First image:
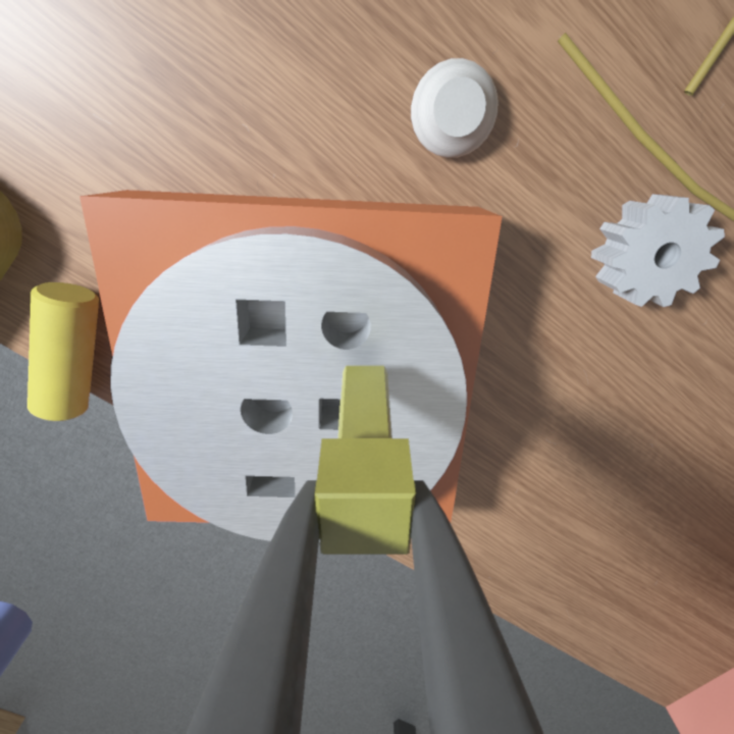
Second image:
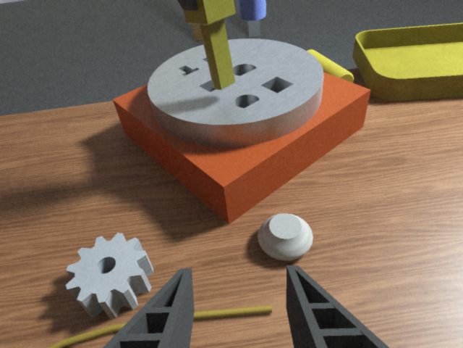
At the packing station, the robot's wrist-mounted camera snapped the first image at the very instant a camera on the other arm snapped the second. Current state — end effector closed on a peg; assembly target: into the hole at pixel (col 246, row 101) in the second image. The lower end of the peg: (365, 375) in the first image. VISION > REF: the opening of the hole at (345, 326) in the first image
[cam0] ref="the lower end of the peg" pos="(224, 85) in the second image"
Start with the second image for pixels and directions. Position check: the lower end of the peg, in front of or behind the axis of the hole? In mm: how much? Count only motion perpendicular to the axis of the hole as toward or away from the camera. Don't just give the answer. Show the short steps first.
The second image: leading end at (224, 85), hole at (246, 101)
The first image: leading end at (365, 375), hole at (345, 326)
Let g be the gap along the axis, d the offset away from the second image's camera, and s the offset to the right in the second image
s ≈ -17.4 mm
In the second image it looks 14.3 mm out along the axis: 0.86 g + 0.52 d + 0.02 s = 14.3
In the first image it looks 9.6 mm across the axis (right is positive): -0.58 d - 0.81 s = 9.6
Solving: g = 12.3 mm, d = 7.7 mm
Final answer: behind, 7.7 mm
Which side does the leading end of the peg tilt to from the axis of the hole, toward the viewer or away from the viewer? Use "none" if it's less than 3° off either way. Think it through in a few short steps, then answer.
If it were straight, the peg would be seen about 62° from end-on
It's seen about 69° from end-on
Its rear end leans 69 - 62 = 7° away from the viewer, so its leading end points toward the viewer
Final answer: toward
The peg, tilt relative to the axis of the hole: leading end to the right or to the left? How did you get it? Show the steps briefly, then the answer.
Leading end at (224, 85)
50 mm back along its center line: (211, 21)
If it were straight, that would be at (217, 23)
The difference has a component of 6.1 px to the left
At about 1.36 px/mm, that's 6.1 / 1.36 = 4.5 mm
Its rear end leans asin(4.5 / 50) = 5° that way, so its leading end points to the right
Final answer: right
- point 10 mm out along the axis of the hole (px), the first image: (345, 335)
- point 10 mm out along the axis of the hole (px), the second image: (246, 90)
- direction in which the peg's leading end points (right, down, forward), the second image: [0.18, 0.80, 0.58]
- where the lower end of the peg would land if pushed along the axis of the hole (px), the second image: (225, 98)
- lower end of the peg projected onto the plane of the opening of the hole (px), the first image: (364, 363)
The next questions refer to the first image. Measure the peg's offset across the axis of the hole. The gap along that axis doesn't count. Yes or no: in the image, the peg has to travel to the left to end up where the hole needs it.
Yes
